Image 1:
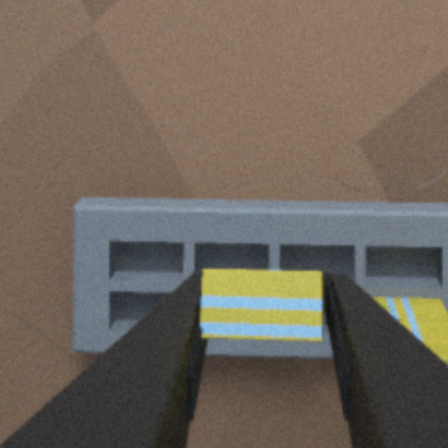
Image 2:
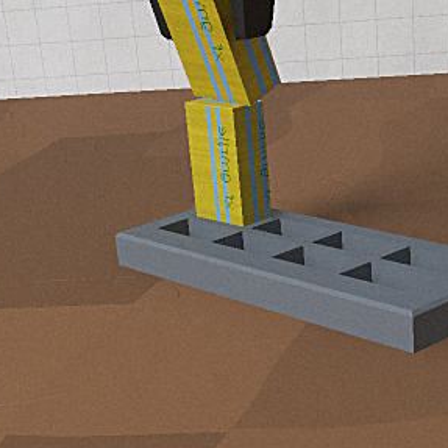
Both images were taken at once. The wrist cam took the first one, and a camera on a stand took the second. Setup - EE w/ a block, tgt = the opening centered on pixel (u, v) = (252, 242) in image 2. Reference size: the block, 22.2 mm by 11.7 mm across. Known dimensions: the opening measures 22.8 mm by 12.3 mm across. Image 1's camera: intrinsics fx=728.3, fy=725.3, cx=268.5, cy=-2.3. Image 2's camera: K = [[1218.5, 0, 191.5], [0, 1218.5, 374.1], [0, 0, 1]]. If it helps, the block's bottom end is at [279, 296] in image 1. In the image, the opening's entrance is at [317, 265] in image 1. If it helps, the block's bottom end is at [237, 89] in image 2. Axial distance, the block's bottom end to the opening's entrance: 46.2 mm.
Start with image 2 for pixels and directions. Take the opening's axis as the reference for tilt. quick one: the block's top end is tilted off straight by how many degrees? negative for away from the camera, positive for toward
+15.8°
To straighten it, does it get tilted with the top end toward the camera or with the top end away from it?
Top away
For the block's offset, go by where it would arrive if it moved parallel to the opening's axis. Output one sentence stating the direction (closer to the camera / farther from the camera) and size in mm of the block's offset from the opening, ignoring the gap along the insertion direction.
The block is 14 mm closer to the camera.
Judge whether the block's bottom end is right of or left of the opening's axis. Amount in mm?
0 mm
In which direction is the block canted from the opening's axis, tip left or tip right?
Right
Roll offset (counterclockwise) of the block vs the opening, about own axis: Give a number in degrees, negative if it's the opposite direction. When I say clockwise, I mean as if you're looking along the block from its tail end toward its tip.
0.3
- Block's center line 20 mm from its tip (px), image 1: [271, 299]
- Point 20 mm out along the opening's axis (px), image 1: [318, 292]
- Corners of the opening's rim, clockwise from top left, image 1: [279, 244], [355, 245], [355, 286], [279, 284]
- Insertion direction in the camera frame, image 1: [0.04, 0.00, 1.00]
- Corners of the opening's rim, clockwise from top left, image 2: [210, 241], [242, 231], [295, 243], [263, 255]
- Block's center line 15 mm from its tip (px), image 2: [218, 38]
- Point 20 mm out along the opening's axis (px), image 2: [246, 174]
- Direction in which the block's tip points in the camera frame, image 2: [0.33, 0.73, 0.59]
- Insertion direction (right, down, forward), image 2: [0.10, 0.91, 0.39]
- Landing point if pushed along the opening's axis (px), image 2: [252, 257]
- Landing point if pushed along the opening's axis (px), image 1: [283, 233]
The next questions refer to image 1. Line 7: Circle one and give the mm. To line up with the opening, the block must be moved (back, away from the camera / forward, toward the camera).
Back, away from the camera, 9 mm
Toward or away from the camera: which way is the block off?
Toward the camera
